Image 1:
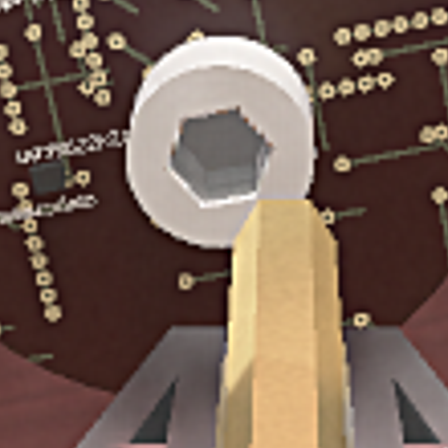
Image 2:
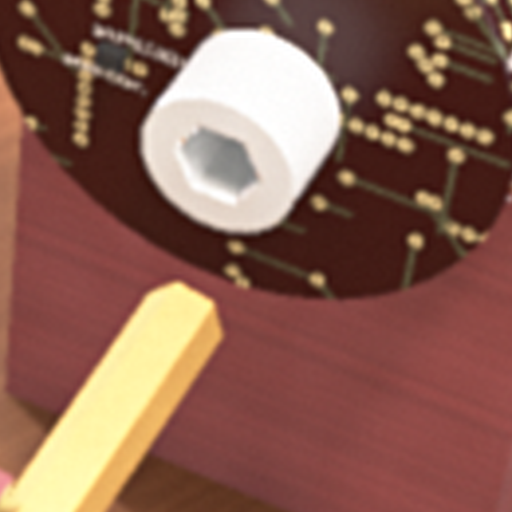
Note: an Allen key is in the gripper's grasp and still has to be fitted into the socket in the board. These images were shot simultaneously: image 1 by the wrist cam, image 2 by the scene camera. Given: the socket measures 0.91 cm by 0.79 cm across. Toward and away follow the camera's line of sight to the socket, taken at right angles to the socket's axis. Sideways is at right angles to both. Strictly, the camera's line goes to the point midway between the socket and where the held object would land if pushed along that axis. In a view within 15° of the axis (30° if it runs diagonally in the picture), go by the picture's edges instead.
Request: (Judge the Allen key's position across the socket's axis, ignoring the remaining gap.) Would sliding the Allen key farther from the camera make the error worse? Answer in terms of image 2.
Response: Yes

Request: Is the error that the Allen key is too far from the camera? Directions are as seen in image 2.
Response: Yes

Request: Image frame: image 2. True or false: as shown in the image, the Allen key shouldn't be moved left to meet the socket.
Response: False

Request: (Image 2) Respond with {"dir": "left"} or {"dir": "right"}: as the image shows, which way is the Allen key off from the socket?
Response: {"dir": "right"}

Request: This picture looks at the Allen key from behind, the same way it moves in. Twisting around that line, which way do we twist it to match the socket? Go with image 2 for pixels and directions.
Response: Counterclockwise.

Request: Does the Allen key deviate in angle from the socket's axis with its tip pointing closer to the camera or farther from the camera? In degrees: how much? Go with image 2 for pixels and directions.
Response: Closer, 2 degrees
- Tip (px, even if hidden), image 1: (284,239)
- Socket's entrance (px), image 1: (220,157)
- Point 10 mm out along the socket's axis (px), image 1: (216,191)
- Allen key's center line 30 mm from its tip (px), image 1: (284,392)
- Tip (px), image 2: (188,311)
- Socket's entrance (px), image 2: (217,164)
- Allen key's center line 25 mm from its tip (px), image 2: (69,486)
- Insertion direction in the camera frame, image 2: [0.48, -0.70, 0.53]
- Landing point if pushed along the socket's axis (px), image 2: (261,205)
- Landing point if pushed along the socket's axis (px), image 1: (284,178)
